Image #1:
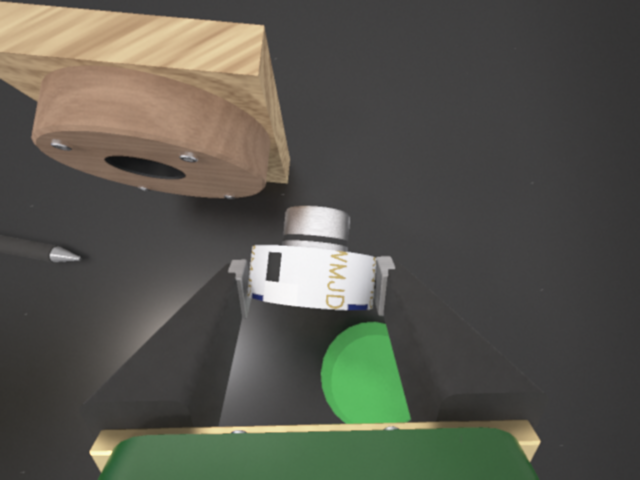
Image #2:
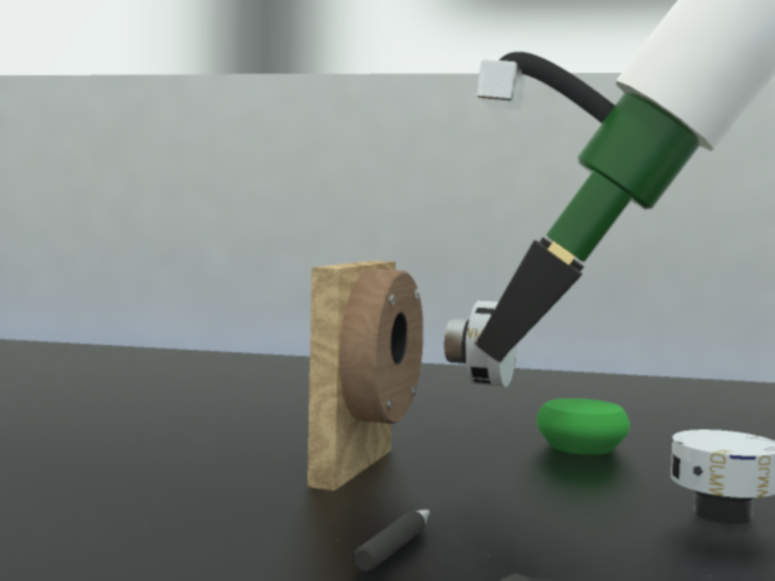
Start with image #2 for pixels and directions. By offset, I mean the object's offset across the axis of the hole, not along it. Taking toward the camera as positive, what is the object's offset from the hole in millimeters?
-74 mm
